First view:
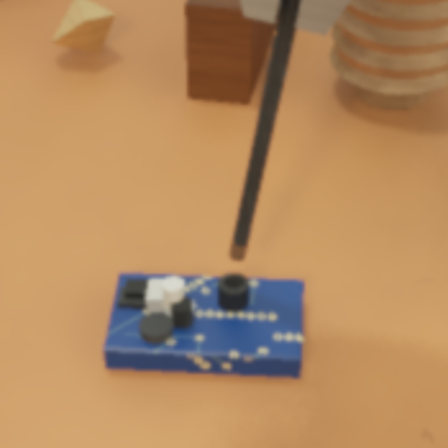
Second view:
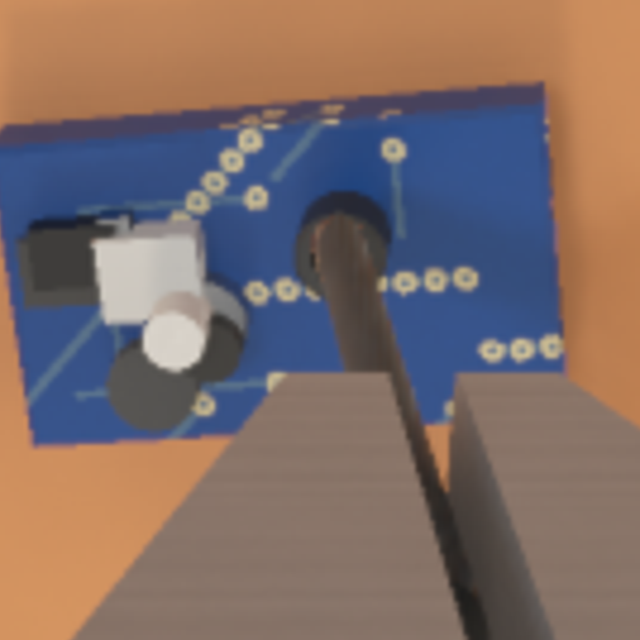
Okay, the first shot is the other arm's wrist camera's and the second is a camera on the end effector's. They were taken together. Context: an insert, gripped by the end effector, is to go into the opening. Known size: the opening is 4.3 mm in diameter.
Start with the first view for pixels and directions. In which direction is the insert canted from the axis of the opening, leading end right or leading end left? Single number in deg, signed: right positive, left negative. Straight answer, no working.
-9.3
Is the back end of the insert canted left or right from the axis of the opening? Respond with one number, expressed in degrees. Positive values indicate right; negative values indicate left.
9.3
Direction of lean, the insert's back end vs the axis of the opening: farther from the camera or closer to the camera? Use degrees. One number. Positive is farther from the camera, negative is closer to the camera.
2.8
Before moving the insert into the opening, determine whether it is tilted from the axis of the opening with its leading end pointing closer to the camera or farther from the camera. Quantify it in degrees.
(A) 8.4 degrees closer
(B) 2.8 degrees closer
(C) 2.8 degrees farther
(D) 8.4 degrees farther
B
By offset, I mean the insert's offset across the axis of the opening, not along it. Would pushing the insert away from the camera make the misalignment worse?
Yes
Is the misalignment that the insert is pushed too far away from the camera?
Yes
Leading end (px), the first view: [236, 256]
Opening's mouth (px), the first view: [233, 281]
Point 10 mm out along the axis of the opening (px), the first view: [233, 244]
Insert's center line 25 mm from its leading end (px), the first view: [259, 154]
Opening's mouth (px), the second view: [339, 260]
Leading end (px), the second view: [337, 241]
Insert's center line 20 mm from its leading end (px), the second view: [360, 321]
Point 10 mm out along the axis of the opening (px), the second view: [328, 307]
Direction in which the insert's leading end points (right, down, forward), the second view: [0.00, -0.31, 0.95]
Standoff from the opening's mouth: 4 mm
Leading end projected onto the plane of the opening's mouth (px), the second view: [342, 221]
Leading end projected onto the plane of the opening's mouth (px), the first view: [236, 272]
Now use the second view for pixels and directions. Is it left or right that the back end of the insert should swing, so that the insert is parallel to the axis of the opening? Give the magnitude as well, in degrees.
7.7 degrees left
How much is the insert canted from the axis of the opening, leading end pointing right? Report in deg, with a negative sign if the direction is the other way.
-7.7
